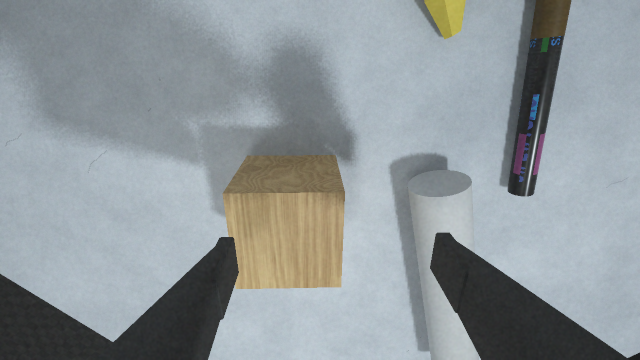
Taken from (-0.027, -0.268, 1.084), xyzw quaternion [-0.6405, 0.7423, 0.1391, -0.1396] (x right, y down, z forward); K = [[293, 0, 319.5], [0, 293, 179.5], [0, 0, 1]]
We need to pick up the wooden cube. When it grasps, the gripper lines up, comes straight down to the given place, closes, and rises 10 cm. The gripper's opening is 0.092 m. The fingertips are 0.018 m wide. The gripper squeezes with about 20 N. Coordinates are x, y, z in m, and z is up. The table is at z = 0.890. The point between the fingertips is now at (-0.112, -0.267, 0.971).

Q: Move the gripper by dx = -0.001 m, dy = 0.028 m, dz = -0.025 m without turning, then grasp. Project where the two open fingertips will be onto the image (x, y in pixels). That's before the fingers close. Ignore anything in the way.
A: (197, 235) and (364, 232)

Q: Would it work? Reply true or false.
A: true

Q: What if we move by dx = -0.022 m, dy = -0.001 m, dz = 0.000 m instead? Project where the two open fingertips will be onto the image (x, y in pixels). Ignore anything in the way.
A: (249, 292) and (433, 287)

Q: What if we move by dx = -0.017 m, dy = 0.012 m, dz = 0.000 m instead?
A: (221, 287) and (407, 282)
